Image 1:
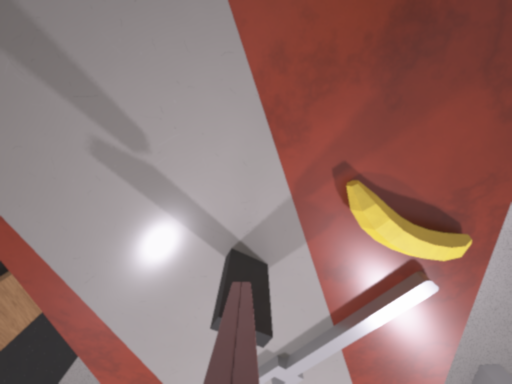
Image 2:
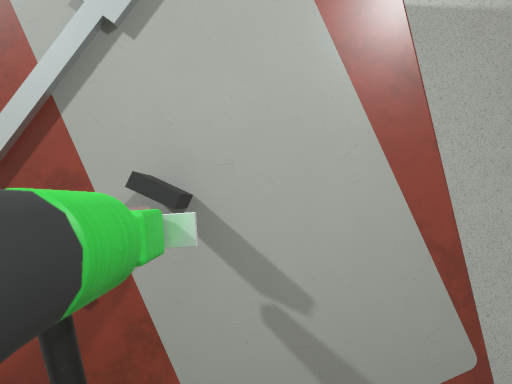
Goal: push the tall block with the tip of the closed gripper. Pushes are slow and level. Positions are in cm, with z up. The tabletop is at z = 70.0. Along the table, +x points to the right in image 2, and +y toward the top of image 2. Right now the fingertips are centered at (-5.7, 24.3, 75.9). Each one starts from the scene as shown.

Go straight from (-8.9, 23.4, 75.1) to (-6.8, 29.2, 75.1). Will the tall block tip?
Yes.

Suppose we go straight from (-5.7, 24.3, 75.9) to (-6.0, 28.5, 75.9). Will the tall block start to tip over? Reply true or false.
true

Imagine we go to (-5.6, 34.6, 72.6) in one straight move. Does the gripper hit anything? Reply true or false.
true

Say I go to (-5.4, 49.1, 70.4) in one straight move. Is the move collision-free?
No.
